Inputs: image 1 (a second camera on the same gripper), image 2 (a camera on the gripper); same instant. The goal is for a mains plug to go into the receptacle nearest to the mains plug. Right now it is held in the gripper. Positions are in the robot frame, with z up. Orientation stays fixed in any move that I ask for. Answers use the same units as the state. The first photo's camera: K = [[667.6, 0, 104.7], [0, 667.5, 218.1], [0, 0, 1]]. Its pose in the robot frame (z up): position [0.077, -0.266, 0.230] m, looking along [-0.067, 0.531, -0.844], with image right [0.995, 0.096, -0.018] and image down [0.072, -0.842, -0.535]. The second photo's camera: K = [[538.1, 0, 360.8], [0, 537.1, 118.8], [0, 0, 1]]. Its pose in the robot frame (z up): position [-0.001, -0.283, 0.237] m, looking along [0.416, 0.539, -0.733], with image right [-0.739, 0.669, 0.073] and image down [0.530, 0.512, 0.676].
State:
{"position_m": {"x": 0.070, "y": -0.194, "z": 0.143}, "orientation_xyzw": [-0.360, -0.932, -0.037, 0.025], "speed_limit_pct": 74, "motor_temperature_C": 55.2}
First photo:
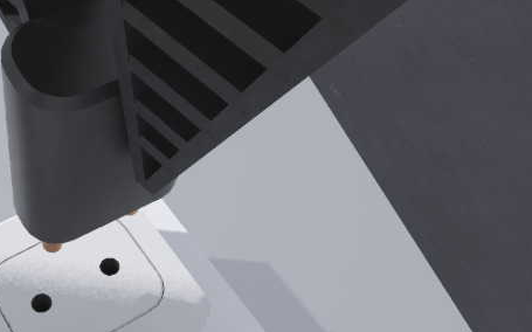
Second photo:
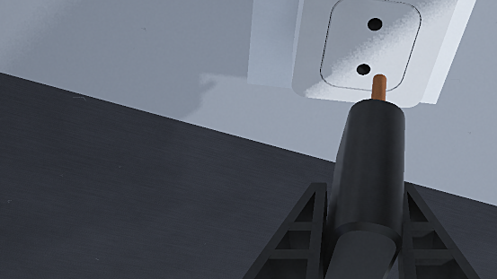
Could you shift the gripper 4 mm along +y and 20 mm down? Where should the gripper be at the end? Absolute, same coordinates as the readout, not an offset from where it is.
{"x": 0.070, "y": -0.190, "z": 0.123}

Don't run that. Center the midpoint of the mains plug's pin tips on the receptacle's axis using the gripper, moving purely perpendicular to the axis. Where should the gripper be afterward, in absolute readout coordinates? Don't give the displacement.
{"x": 0.066, "y": -0.198, "z": 0.143}
